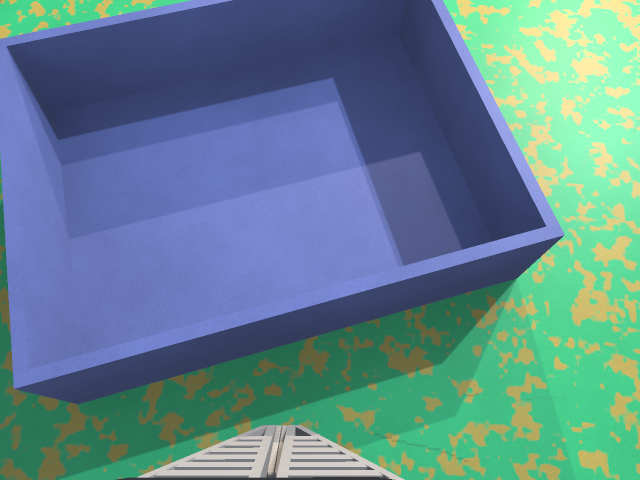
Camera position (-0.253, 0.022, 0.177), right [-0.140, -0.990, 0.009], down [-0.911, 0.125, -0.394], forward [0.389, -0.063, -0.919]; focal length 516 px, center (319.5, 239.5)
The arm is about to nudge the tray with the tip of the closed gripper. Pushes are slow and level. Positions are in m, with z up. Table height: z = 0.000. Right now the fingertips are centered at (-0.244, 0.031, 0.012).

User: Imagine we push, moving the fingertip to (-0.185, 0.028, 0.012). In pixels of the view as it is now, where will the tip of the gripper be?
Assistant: (270, 250)

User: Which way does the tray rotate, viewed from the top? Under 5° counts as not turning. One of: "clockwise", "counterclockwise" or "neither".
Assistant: neither
